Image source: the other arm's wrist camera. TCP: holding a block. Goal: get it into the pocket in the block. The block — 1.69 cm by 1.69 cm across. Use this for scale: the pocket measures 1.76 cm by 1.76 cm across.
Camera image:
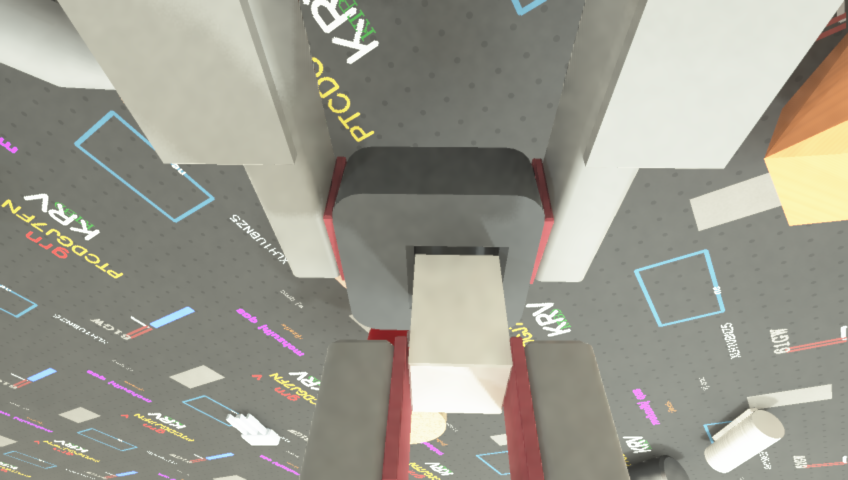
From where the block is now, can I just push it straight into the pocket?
Yes. It's lined up and straight, so guide it straight in.

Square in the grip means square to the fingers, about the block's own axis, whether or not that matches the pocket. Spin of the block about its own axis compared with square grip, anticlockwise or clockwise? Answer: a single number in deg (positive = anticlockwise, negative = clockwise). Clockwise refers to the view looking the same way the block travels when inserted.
-2

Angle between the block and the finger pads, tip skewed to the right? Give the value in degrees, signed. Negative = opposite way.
0

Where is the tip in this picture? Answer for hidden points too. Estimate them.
(455, 281)

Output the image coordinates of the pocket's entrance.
(455, 280)

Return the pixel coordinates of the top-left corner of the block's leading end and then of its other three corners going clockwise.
(415, 253), (498, 254), (490, 306), (417, 305)

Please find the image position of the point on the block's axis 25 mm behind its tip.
(458, 389)

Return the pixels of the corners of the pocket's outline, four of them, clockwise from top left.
(413, 251), (500, 252), (491, 306), (415, 304)

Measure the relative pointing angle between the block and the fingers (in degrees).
0°

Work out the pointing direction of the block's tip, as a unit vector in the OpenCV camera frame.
[0.03, -0.69, 0.72]

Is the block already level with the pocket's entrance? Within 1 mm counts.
Yes

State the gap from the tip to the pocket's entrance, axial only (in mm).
0.2 mm

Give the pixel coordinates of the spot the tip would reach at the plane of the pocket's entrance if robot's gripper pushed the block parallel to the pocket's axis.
(455, 280)

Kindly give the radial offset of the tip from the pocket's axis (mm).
0.1 mm
